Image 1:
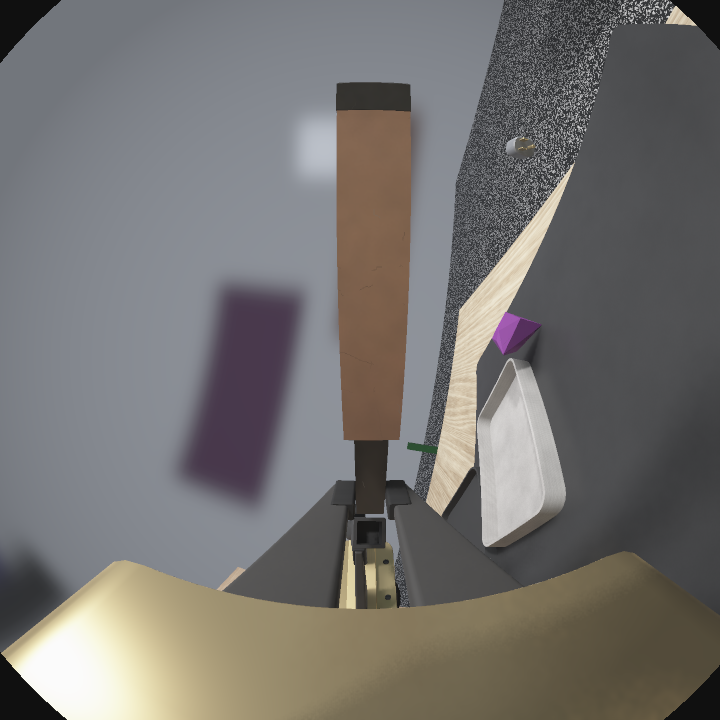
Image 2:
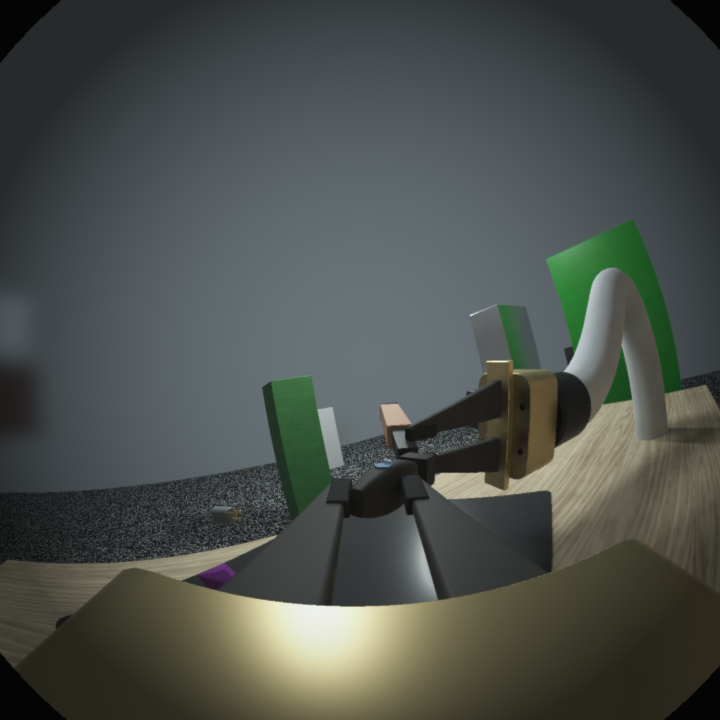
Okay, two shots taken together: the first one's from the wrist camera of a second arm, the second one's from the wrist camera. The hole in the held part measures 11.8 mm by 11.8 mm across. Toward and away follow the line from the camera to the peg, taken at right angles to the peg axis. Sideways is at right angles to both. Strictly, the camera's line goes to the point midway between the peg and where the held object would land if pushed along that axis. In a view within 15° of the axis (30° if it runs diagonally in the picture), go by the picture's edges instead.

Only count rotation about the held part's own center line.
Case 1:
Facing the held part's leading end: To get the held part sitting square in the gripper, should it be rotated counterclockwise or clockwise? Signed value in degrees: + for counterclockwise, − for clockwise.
-3

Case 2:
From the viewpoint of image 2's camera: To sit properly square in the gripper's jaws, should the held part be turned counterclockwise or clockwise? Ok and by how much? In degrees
3 deg counterclockwise
